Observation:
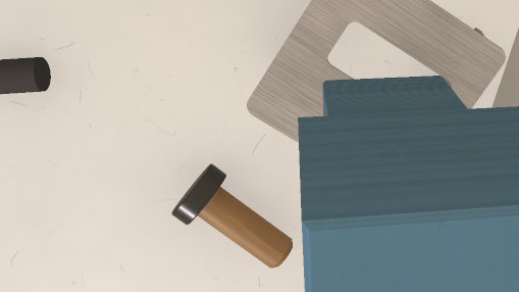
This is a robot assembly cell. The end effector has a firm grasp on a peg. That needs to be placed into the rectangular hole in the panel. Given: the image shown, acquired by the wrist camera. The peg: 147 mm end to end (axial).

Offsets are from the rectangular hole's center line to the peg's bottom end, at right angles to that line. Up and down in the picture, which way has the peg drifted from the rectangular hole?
Down
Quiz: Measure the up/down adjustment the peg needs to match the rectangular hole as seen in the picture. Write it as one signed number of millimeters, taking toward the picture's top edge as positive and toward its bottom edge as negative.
+5.4 mm
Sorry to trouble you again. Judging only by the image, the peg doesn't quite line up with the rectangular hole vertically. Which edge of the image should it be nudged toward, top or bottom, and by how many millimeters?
Top, 5.4 mm
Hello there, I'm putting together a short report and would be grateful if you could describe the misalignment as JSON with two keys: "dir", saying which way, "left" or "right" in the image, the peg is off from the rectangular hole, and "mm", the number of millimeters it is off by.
{"dir": "left", "mm": 2.3}
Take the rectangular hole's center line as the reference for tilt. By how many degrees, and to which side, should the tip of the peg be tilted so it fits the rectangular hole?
7.4° to the right
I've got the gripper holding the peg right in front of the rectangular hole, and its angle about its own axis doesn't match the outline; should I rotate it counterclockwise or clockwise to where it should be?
Rotate it 33.8° clockwise.
